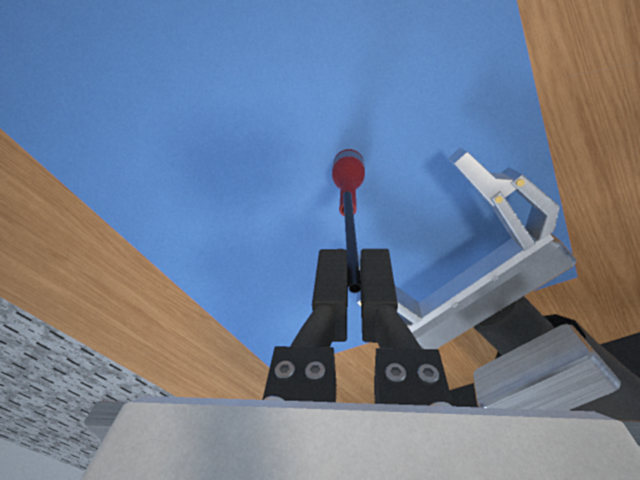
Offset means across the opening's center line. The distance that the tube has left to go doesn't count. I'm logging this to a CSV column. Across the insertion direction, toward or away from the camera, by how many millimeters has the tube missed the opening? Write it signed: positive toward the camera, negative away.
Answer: 10.5
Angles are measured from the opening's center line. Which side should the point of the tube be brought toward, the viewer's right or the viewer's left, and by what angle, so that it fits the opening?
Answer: The viewer's right, 2°
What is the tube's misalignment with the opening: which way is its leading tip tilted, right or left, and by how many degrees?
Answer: Left, 2 degrees
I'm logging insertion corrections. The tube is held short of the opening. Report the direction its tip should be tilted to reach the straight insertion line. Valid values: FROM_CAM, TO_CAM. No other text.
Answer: TO_CAM
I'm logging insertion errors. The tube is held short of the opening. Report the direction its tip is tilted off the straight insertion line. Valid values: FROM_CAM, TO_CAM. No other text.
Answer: FROM_CAM
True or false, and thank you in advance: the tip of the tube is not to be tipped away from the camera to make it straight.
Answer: True
